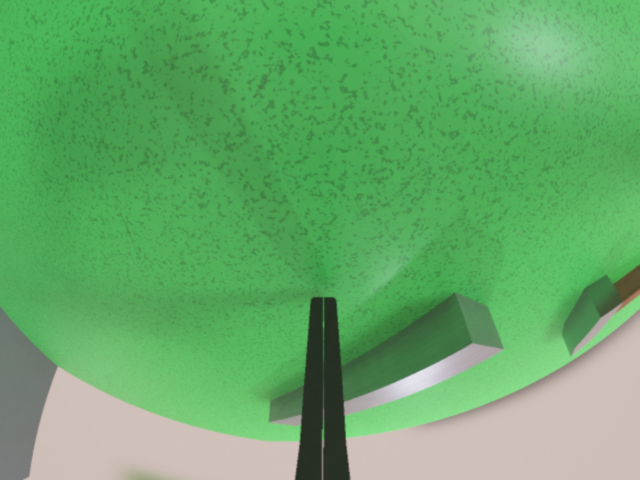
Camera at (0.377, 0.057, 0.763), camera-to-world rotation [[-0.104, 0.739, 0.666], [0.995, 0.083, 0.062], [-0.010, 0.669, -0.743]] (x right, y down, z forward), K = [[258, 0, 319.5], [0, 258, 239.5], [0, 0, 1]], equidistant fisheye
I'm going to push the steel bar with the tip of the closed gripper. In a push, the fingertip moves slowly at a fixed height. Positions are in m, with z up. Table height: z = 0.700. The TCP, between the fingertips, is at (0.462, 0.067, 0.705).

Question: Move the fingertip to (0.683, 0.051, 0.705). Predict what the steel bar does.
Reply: It slides, and turns counterclockwise by about 10° (seen from above).

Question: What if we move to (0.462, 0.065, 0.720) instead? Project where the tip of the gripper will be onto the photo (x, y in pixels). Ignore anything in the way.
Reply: (318, 334)

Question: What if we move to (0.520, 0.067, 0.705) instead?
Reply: (312, 355)

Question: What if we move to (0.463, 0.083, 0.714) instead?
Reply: (365, 324)

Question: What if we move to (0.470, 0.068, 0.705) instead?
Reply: (324, 311)

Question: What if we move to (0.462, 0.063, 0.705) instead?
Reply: (314, 300)
